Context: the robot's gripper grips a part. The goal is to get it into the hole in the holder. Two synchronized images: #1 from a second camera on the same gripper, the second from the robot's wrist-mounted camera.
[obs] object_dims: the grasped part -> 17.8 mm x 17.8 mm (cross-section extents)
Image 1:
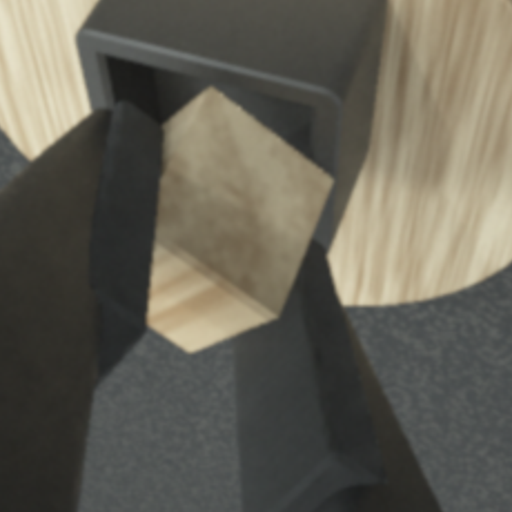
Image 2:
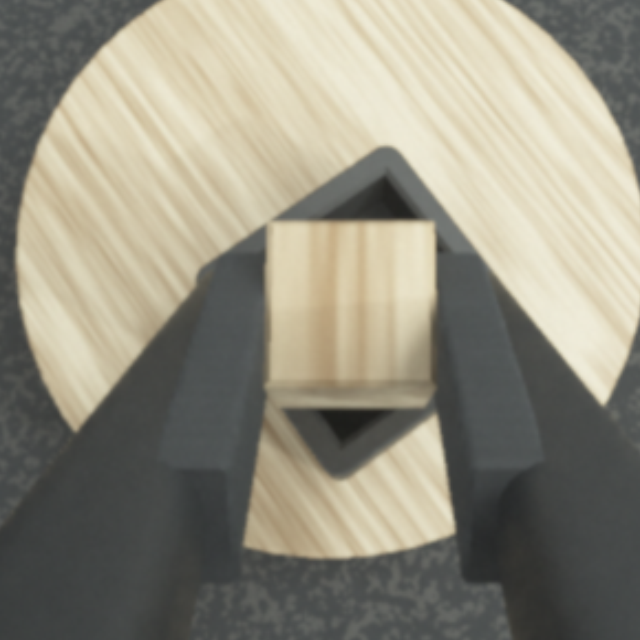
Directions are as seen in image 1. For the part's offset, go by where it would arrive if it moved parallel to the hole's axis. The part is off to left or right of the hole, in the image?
Right
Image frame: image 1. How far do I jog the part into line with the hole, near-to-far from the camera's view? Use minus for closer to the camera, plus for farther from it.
+4.0 mm
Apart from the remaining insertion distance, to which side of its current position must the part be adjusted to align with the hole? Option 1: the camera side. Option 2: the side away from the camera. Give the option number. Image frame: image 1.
2
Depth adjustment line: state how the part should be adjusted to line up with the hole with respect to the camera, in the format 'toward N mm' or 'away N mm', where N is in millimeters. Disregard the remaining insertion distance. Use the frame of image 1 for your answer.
away 4.0 mm
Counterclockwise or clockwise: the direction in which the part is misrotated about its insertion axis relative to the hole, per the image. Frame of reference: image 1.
clockwise
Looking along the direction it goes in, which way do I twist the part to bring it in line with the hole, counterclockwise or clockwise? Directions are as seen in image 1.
Twist it 35.9° counterclockwise.
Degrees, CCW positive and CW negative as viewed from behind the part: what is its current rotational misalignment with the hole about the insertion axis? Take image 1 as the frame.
-35.9°
